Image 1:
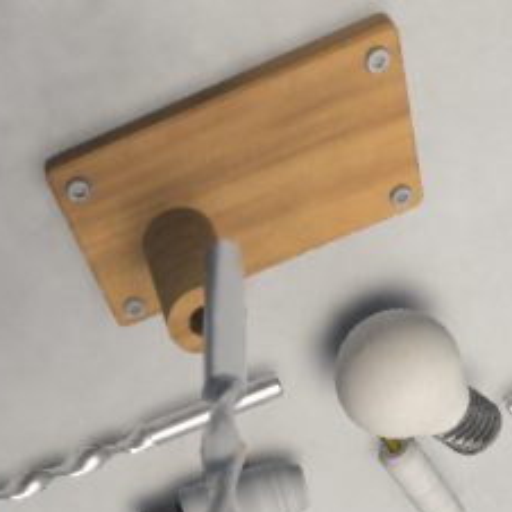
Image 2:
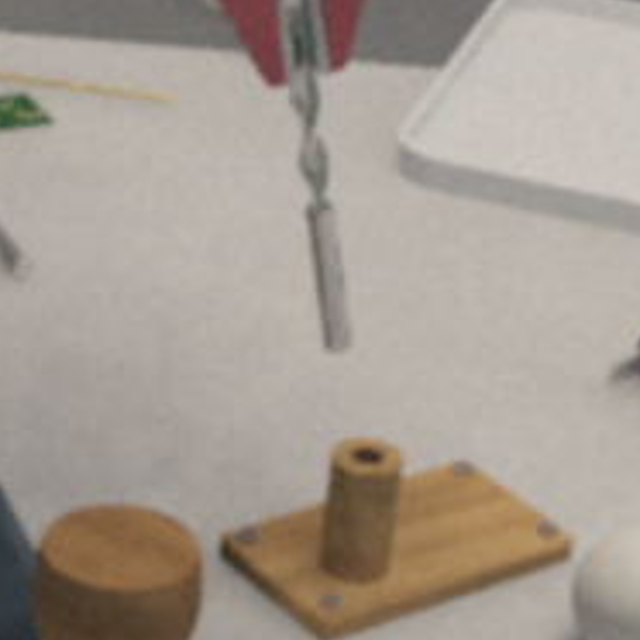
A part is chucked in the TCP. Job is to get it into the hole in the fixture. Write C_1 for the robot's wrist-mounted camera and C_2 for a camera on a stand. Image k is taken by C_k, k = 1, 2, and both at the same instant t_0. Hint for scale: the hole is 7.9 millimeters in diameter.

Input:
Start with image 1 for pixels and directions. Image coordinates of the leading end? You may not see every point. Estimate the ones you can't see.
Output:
(224, 255)
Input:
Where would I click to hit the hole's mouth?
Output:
(207, 320)
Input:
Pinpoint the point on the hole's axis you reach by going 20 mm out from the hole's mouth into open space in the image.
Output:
(228, 382)
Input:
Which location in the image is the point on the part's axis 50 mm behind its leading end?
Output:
(224, 446)
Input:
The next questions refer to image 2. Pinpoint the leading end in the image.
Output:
(338, 347)
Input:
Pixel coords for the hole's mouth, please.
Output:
(367, 456)
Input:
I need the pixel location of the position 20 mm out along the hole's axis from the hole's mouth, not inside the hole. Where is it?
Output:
(377, 380)
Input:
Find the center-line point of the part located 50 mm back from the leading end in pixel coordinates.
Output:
(312, 161)
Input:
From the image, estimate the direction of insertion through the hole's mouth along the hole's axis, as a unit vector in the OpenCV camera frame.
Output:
[-0.09, 0.90, 0.44]
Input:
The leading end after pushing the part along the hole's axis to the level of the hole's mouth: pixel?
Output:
(331, 403)
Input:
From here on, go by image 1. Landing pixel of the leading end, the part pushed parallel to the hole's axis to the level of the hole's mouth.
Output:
(206, 210)
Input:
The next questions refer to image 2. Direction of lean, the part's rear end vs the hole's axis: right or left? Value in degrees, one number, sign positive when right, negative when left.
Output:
-12.2
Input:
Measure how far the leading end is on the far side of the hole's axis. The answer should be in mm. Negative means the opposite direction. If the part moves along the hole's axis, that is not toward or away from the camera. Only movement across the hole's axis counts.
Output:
23
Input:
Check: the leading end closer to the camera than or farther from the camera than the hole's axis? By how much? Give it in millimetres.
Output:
Farther, 23 mm
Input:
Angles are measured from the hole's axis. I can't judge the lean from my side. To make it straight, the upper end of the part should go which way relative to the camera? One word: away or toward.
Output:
away
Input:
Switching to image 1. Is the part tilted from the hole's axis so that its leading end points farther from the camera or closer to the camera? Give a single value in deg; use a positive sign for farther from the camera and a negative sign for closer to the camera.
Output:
4.7
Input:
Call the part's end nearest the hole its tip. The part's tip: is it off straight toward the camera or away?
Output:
Away, by 4.7°.
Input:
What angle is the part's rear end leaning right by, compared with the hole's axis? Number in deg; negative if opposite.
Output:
-12.2
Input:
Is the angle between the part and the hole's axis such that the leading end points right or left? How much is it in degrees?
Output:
Right, 12.2°
